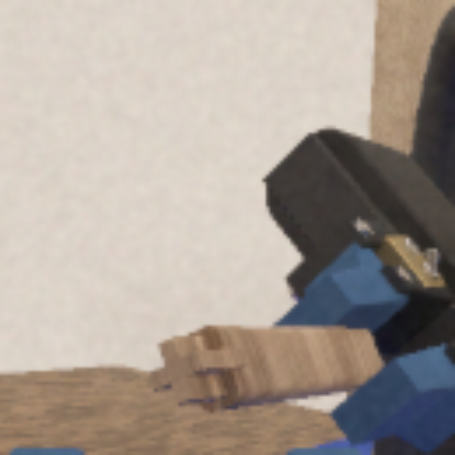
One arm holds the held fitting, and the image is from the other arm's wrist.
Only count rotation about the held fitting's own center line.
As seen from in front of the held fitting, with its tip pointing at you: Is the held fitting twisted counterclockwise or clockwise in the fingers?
Clockwise
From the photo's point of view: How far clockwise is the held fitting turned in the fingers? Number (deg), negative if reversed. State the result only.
+16.3
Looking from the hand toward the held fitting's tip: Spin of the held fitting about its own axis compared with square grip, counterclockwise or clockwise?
Counterclockwise
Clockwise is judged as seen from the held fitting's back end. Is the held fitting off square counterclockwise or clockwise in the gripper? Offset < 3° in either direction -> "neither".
Counterclockwise
